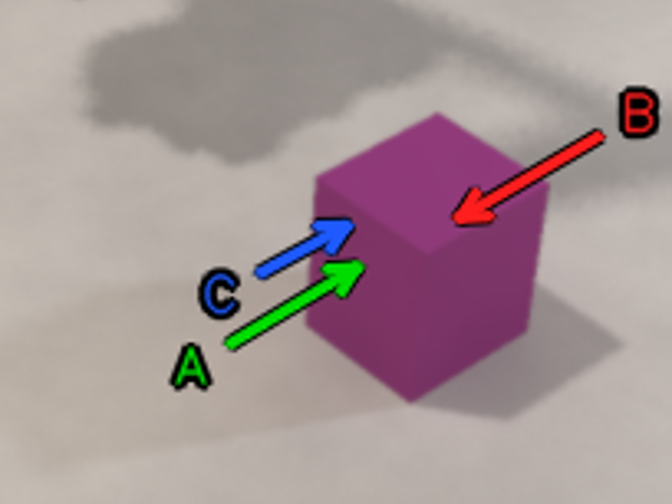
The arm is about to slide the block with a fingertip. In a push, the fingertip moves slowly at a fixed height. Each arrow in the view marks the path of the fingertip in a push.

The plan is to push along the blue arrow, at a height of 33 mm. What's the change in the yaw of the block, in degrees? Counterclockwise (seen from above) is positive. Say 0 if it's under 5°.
-33
